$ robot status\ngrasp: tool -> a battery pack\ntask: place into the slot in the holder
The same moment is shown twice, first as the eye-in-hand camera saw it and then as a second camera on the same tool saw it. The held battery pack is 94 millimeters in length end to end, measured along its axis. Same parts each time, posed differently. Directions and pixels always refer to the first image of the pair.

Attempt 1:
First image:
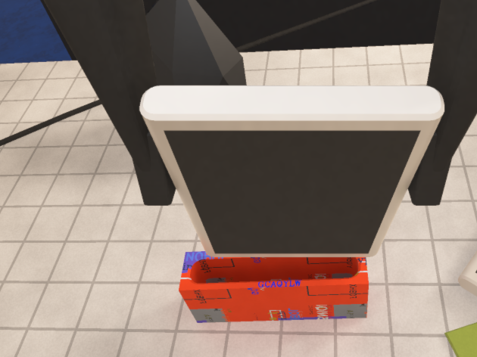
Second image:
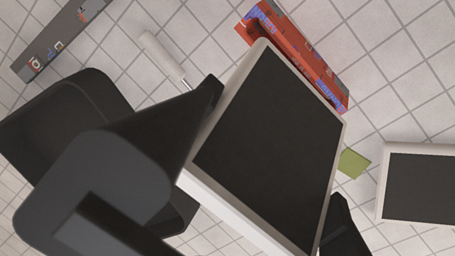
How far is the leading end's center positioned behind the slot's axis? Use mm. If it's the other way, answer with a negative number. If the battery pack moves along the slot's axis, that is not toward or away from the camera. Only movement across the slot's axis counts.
0.9

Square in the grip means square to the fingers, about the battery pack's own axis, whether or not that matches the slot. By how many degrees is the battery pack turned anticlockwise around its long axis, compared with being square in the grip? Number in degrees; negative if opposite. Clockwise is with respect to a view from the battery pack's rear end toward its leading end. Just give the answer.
0

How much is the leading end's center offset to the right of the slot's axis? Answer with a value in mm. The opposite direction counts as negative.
9.2
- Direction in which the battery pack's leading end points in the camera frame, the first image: [0.00, 0.50, 0.87]

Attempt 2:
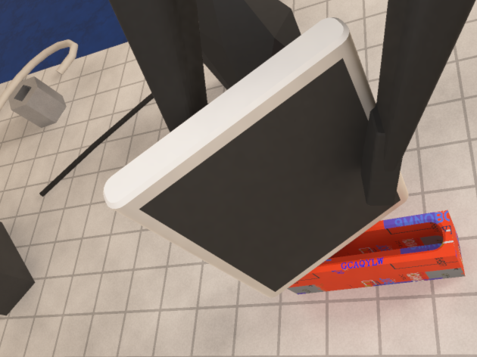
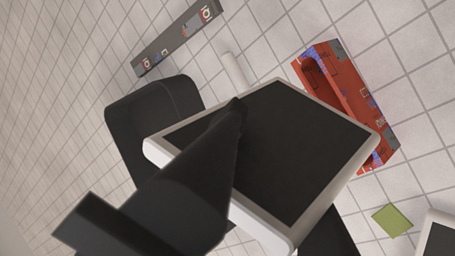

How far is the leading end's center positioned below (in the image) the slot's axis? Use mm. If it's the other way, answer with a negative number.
0.1

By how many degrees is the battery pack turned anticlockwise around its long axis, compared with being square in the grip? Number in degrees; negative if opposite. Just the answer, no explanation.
31

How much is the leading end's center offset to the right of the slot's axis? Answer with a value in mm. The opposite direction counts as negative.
-4.8
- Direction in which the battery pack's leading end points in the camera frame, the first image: [0.35, 0.45, 0.82]

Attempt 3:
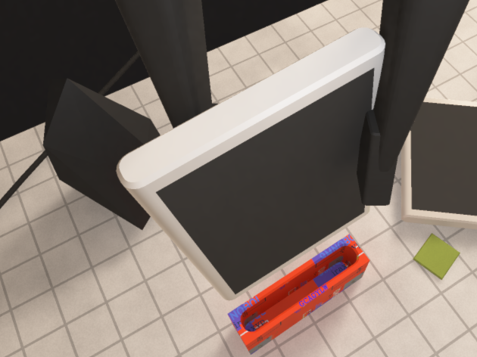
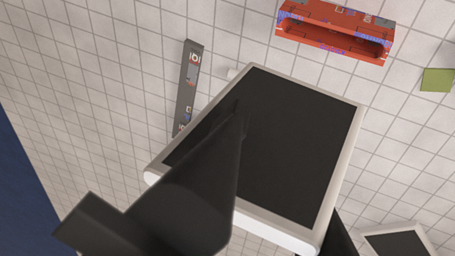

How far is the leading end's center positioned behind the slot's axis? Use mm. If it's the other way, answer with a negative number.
-1.8

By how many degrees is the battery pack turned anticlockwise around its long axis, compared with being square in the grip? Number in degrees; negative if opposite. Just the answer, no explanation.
32

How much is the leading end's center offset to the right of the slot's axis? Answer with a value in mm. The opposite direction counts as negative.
-3.0
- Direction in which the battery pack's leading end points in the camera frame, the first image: [0.11, 0.50, 0.86]
